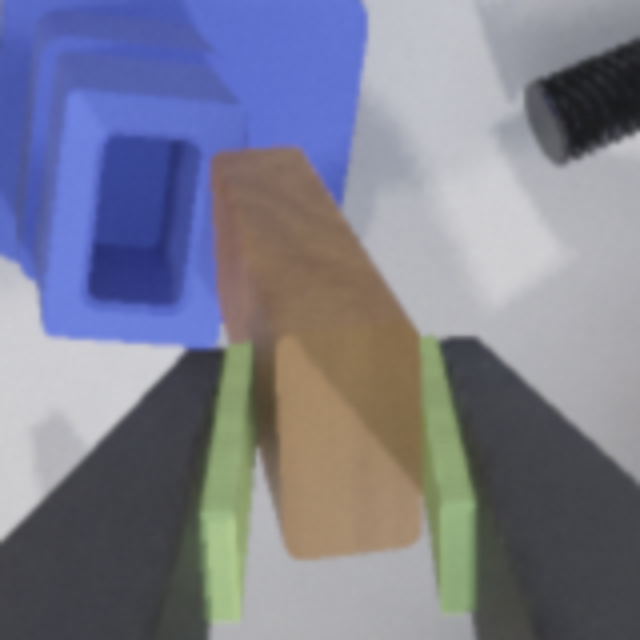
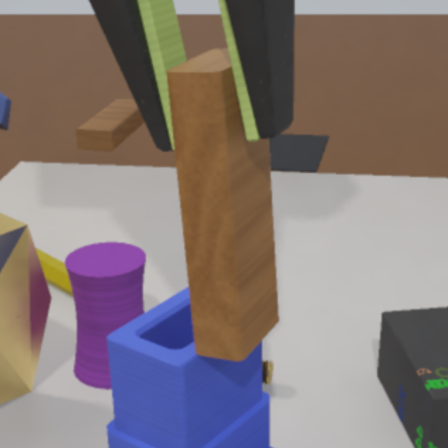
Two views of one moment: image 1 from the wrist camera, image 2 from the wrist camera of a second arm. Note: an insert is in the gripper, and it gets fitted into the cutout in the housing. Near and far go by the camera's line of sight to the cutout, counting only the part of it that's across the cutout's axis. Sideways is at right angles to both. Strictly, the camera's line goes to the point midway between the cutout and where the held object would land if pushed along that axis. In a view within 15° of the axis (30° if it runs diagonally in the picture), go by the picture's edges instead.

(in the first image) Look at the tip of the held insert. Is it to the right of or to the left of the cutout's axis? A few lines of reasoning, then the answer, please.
Leading end at (261, 231), cutout at (144, 224)
Gap along the axis ≈ 0.8 mm
Pushed straight in, it lands at (260, 229)
Its miss has a component of 99.9 px right
Scale that way ≈ 8.16 px/mm
Offset = 99.9 / 8.16 = 12.2 mm
Answer: Right

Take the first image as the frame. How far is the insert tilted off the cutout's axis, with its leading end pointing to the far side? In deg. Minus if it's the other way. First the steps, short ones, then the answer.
If it were straight, the insert would be seen about 21° from end-on
It's seen about 19° from end-on
Its back end leans 21 - 19 = 2° to the near side, so its leading end points to the far side
Answer: +2

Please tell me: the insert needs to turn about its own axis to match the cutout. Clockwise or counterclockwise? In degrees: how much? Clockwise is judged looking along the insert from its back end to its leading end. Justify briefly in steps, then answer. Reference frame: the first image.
Across its leading end, its midline runs from (213, 235) to (308, 227)
Matched to the cutout, that would run from (213, 226) to (308, 235)
So it's rolled about 11° counterclockwise
Answer: Clockwise, 11°

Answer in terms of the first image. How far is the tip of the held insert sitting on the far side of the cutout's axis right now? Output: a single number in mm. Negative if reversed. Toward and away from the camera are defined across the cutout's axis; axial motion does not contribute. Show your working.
The first image: leading end at (261, 231), cutout at (144, 224)
The second image: leading end at (238, 335), cutout at (186, 321)
Let g be the gap along the axis, d the offset away from the first image's camera, and s the offset to the right in the first image
s ≈ 12.2 mm
In the first image it looks 6.0 mm out along the axis: 0.33 g + 0.94 d - 0.11 s = 6.0
In the second image it looks -3.6 mm out along the axis: 0.87 g - 0.48 d - 0.05 s = -3.6
Solving: g = 0.7 mm, d = 7.6 mm
Answer: +7.6

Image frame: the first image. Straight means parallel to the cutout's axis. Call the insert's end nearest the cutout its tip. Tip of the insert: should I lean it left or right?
Left.
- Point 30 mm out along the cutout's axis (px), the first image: (180, 314)
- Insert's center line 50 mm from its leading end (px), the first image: (330, 396)
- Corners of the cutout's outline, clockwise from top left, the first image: (106, 135), (204, 144), (182, 310), (86, 302)
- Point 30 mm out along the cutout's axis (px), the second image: (181, 199)
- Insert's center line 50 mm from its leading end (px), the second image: (220, 111)
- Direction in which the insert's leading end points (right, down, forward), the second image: [0.11, 0.89, 0.44]
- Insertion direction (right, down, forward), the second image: [0.05, 0.87, 0.49]
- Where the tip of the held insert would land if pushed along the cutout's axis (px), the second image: (238, 338)

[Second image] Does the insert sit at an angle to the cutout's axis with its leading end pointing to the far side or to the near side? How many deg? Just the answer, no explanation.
Near side, 3°

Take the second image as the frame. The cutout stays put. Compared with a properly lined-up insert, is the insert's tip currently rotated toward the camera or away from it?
The tip is rotated 3° toward the camera.

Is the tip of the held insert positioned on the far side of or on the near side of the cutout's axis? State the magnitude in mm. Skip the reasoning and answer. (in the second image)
Near side, 8.3 mm

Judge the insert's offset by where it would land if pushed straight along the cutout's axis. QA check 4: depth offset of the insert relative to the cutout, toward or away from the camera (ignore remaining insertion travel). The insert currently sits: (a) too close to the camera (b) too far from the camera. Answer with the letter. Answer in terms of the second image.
a
